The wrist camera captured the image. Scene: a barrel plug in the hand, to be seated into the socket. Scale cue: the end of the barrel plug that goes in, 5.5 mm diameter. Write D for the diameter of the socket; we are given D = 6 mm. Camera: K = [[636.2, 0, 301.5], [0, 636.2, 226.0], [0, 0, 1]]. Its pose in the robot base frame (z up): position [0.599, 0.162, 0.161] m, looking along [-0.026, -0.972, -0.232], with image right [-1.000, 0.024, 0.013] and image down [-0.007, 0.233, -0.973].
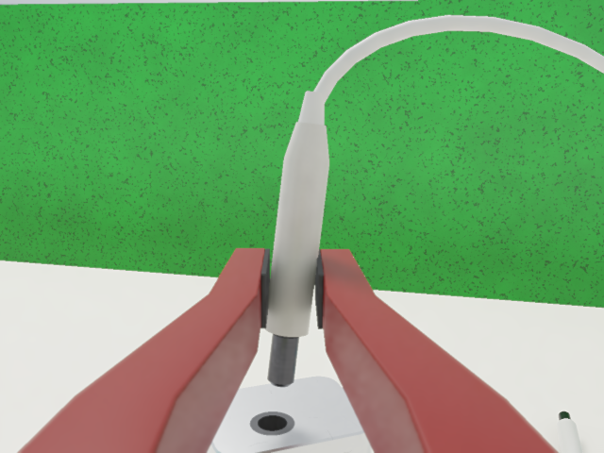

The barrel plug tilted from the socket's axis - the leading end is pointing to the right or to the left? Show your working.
Leading end at (280, 383)
50 mm back along its center line: (310, 133)
If it were straight, that would be at (281, 132)
The difference has a component of 29.6 px to the right
At about 5.34 px/mm, that's 29.6 / 5.34 = 5.5 mm
Its tail end leans asin(5.5 / 50) = 6° that way, so its leading end points to the left
=> left
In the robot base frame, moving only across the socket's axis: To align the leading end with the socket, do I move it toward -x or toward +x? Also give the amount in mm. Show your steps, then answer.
Move to the right ≈ -1.5 mm, along [-1.00, -0.01, 0.00]
Move away from the viewer ≈ -1.3 mm, along [0.01, -1.00, 0.00]
x: -1.5 × -1.0 + -1.3 × 0.01 = 1.5 mm
=> 1.5 mm +x
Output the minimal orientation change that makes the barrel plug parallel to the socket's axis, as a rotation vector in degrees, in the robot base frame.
[-7, 6, 0]
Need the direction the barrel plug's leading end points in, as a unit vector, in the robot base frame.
[0.11, 0.13, -0.99]
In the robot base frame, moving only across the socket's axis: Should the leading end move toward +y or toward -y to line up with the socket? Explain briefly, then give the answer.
Move to the right ≈ -1.5 mm, along [-1.00, -0.01, 0.00]
Move away from the viewer ≈ -1.3 mm, along [0.01, -1.00, 0.00]
y: -1.5 × -0.01 + -1.3 × -1.0 = 1.3 mm
=> +y
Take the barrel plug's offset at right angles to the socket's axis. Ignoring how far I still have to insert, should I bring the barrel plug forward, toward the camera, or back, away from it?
I should bring it forward.
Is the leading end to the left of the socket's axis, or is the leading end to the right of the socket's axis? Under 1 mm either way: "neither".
right
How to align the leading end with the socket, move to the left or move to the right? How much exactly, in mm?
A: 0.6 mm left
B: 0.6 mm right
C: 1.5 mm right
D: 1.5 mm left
D
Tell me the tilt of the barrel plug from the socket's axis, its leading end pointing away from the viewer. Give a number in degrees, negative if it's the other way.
-7
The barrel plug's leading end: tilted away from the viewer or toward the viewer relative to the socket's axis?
toward
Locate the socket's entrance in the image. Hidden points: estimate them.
(272, 423)
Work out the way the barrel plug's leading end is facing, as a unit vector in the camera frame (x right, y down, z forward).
[-0.12, 0.99, 0.10]
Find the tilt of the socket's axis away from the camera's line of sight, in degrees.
59
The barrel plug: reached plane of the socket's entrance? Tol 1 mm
no
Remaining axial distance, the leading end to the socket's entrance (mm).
8.0 mm
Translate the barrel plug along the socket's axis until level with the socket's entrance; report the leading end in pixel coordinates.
(279, 419)
